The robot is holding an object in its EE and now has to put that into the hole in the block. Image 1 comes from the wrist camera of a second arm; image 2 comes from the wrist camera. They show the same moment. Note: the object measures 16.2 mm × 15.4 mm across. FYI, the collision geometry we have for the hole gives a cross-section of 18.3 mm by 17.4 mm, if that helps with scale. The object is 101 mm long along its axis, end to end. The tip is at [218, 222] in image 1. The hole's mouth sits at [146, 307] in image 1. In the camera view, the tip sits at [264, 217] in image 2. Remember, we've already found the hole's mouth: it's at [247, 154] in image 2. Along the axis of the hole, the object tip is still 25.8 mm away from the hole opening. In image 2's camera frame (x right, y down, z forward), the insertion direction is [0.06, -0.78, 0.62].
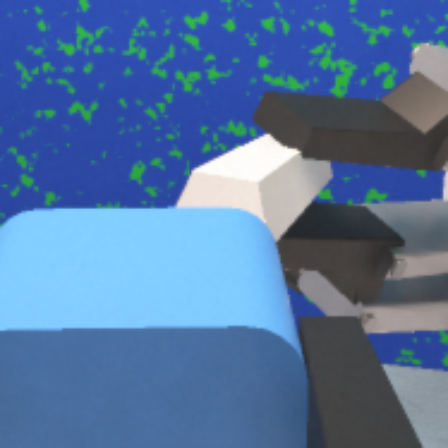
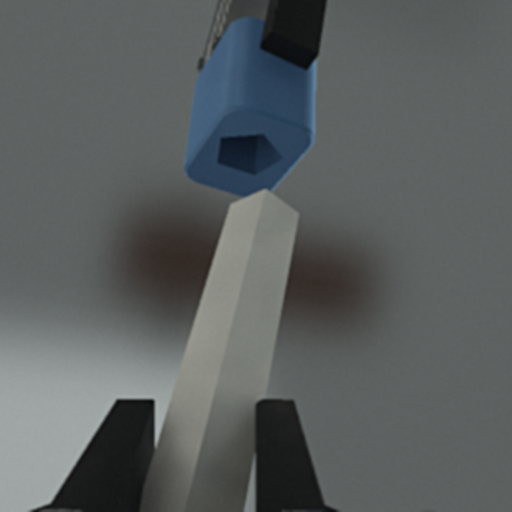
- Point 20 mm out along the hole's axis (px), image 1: [147, 244]
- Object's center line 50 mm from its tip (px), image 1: [267, 184]
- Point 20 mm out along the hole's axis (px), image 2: [243, 217]
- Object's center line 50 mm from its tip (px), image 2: [222, 387]
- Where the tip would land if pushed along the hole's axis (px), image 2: [268, 132]
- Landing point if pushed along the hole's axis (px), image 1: [228, 299]

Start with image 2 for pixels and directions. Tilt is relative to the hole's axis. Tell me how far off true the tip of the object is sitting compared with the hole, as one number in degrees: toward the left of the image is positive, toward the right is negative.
-7°

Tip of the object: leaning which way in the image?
Right

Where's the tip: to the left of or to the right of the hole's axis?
Right

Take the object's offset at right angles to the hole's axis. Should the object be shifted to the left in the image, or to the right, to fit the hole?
It should be shifted to the left.

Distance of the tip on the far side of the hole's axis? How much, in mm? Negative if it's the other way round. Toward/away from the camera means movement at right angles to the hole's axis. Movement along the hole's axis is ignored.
-9.5

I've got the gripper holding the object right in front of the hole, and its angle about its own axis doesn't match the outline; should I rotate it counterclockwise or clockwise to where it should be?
Rotate it 25° clockwise.

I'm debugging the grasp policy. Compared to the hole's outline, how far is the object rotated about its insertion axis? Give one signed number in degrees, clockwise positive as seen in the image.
-25°

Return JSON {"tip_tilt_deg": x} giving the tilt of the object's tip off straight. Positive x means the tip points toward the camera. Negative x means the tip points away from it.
{"tip_tilt_deg": -18}

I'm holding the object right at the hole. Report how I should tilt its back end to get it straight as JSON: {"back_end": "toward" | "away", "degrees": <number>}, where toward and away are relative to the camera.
{"back_end": "away", "degrees": 18}

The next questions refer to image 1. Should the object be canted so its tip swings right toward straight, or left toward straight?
Right

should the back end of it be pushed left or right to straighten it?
left
